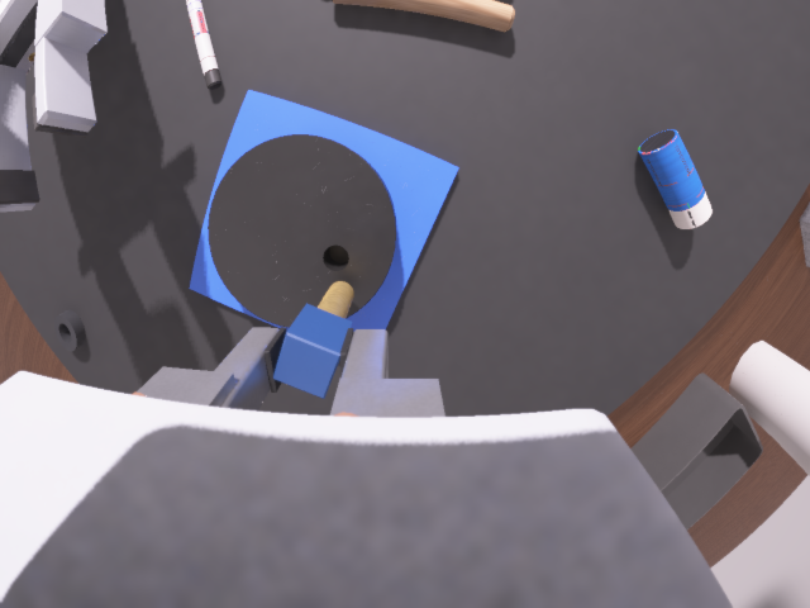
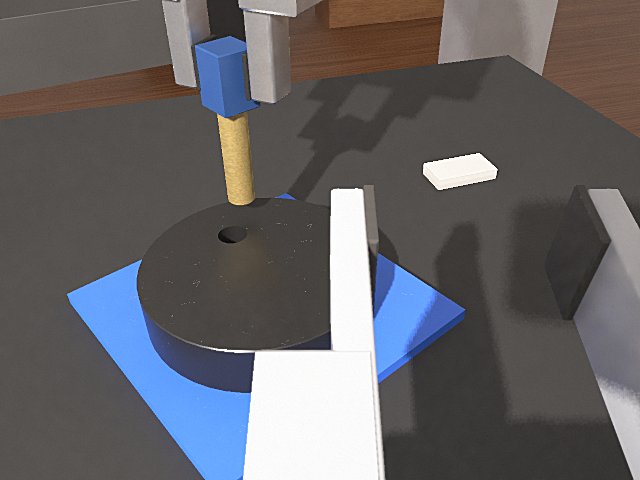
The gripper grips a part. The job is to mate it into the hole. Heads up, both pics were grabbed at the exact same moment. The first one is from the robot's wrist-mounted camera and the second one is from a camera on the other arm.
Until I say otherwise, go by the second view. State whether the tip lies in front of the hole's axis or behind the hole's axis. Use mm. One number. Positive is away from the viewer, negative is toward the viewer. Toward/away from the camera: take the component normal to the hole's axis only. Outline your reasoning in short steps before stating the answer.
The second view: tip at (241, 199), hole at (232, 234)
The first view: tip at (341, 293), hole at (335, 258)
Let g be the gap along the axis, d the offset away from the second view's camera, and s the offset to the right in the second view
s ≈ 5.3 mm
In the second view it looks 13.5 mm out along the axis: 0.81 g + 0.59 d - 0.01 s = 13.5
In the first view it looks 10.7 mm across the axis (right is positive): 0.97 d - 0.23 s = 10.7
Solving: g = 7.8 mm, d = 12.3 mm
So: +12.3
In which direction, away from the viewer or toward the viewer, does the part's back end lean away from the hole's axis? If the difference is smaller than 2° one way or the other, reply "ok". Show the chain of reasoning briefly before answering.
Tip at (241, 199)
50 mm back along its center line: (228, 78)
If it were straight, that would be at (228, 78)
The difference has a component of 0.0 px away from the viewer
At about 1.1 px/mm, that's 0.0 / 1.1 = 0.0 mm
Its back end leans asin(0.0 / 50) = 0° that way
So: ok
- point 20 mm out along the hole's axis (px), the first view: (326, 269)
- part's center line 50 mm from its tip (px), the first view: (314, 347)
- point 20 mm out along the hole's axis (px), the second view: (226, 191)
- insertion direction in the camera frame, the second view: [0.01, 0.80, 0.60]
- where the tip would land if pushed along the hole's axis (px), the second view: (243, 215)
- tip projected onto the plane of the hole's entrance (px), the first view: (344, 287)
